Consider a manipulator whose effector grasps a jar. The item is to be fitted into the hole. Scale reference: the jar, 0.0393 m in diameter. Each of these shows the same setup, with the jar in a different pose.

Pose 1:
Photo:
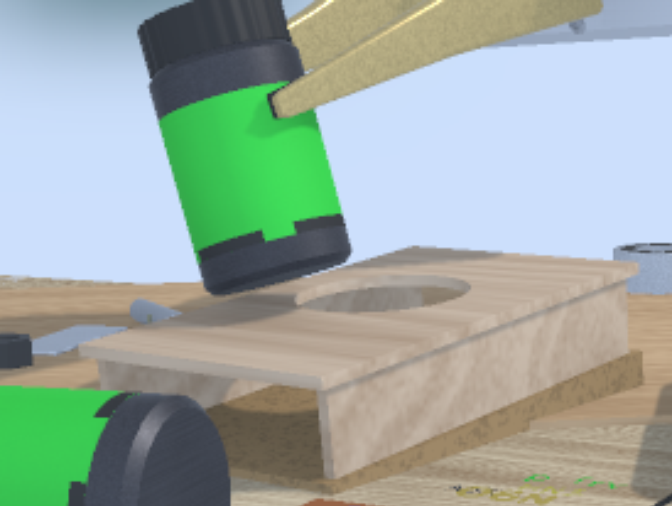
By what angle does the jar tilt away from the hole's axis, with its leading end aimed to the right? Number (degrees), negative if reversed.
+10

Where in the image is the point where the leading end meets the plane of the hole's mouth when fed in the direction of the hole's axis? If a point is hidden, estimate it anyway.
(283,307)

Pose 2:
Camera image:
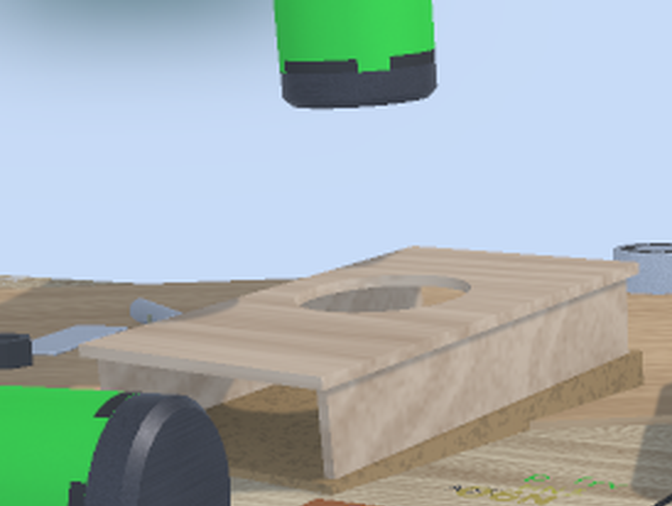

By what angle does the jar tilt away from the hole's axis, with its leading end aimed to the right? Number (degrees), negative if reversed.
0

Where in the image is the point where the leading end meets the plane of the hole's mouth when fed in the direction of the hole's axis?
(376,295)

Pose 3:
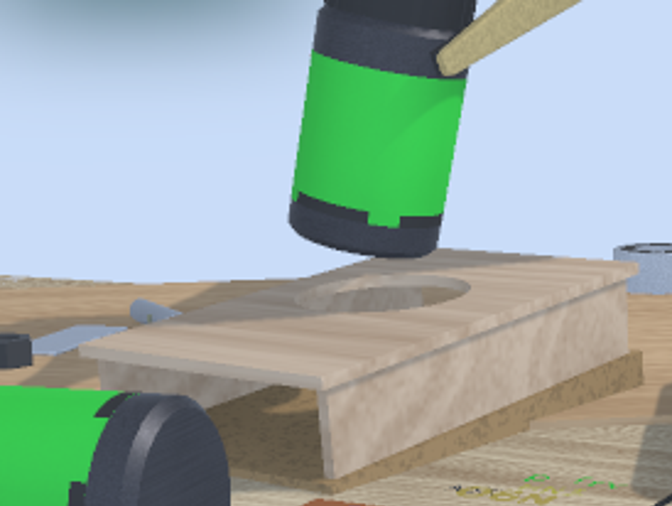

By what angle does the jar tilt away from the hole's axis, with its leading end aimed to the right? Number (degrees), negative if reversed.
-14

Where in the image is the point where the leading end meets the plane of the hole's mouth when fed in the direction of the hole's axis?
(366,298)

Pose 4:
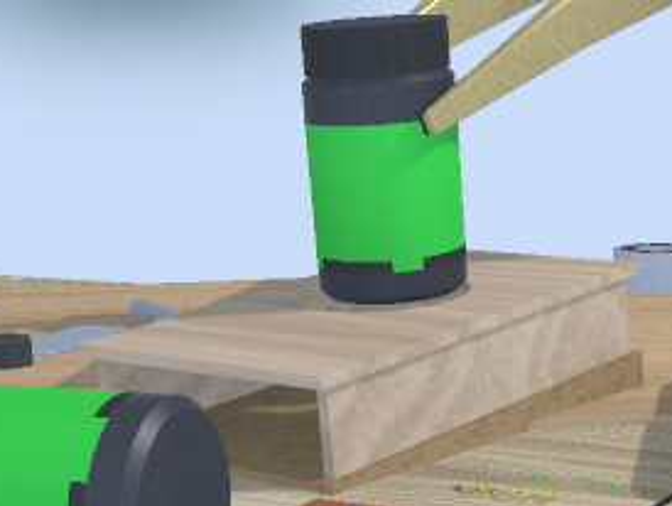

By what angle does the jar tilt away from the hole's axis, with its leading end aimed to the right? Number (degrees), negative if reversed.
0

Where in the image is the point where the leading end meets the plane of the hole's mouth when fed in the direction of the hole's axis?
(394,290)

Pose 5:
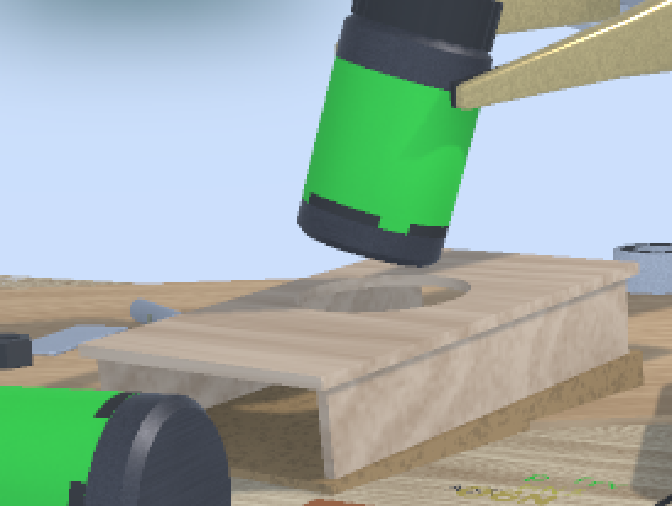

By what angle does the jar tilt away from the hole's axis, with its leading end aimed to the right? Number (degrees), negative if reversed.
-19

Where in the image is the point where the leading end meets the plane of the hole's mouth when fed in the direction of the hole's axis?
(370,290)

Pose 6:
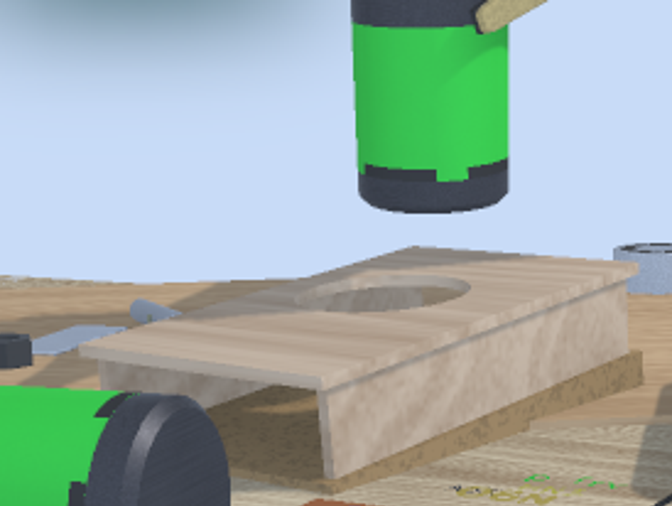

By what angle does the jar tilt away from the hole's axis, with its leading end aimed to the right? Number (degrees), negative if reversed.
-2

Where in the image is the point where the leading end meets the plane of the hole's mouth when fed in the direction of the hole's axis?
(440,288)

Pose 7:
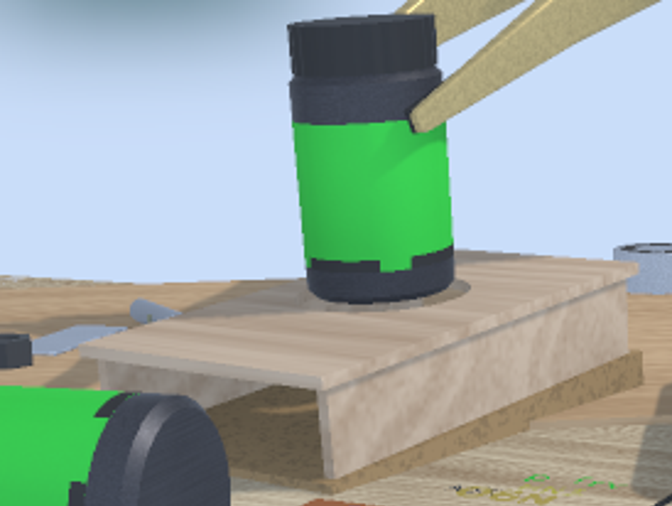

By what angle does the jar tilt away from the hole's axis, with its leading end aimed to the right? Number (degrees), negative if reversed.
0

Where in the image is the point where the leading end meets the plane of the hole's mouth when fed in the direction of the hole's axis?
(382,292)

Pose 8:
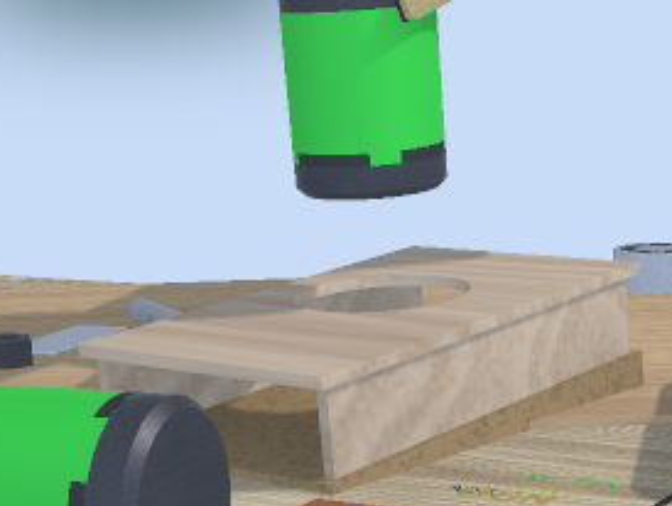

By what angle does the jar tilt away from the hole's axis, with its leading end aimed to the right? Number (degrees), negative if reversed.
0

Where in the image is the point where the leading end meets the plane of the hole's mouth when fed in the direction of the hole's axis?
(380,293)
